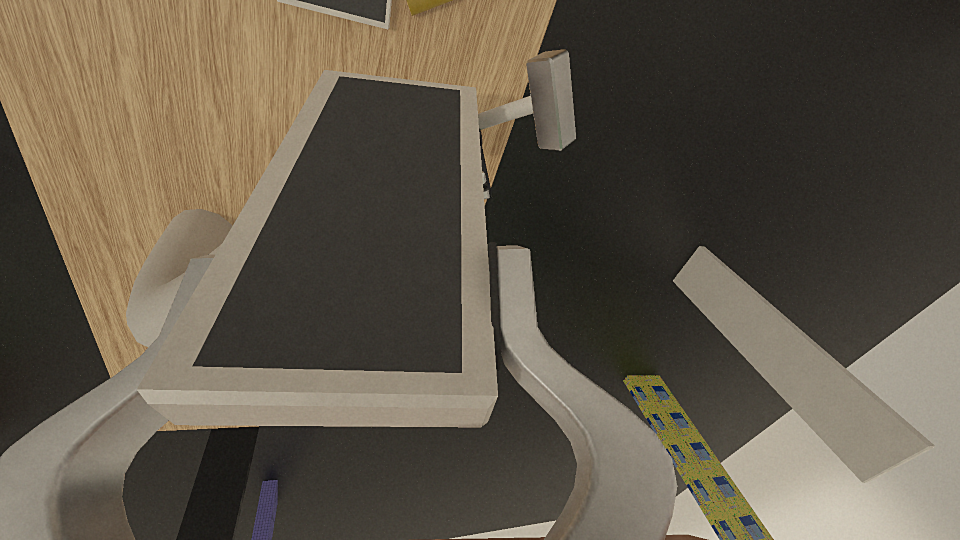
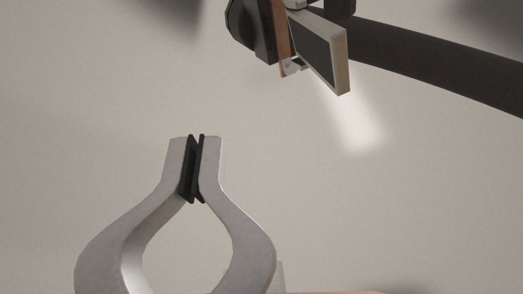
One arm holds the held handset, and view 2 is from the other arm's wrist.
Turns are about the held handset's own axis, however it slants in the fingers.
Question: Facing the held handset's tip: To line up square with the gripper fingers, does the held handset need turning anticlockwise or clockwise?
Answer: clockwise

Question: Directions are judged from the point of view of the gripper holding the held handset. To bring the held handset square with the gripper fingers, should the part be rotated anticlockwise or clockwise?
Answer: anticlockwise

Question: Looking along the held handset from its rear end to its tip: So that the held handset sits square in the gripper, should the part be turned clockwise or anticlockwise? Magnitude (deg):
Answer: anticlockwise, 9°

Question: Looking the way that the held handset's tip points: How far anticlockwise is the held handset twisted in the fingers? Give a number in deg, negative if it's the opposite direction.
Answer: -9
